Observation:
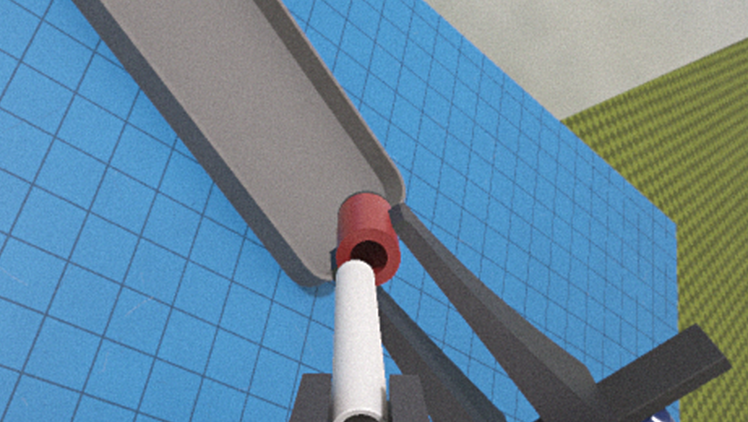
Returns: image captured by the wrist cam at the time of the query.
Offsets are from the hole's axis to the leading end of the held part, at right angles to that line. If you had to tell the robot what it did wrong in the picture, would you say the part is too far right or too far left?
I'd say it's too far left.

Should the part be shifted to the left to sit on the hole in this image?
No

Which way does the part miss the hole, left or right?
left

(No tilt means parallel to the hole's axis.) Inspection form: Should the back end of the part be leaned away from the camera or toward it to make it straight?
The back end should be leaned 4° away from the camera.

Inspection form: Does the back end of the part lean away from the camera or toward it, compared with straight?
The back end leans 4° toward the camera.

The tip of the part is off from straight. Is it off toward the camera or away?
away

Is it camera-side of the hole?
No.
